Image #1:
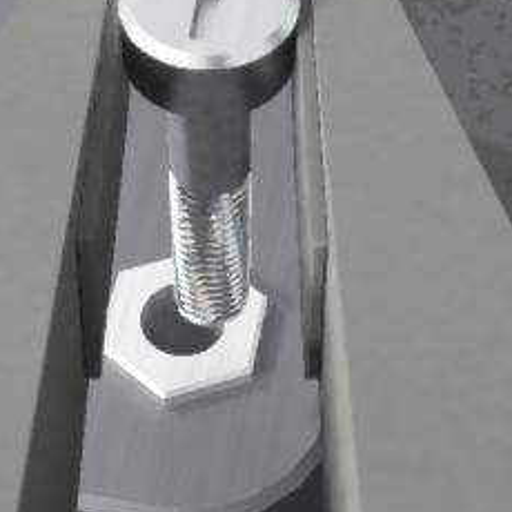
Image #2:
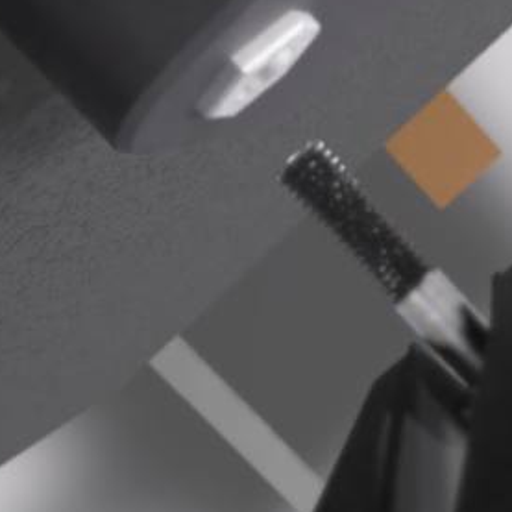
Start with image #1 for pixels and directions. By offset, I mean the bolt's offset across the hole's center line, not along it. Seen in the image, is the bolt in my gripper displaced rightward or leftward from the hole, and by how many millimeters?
Rightward, 2.3 mm
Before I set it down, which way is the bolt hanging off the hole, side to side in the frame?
Right
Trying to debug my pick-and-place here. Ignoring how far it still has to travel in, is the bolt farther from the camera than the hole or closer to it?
Closer
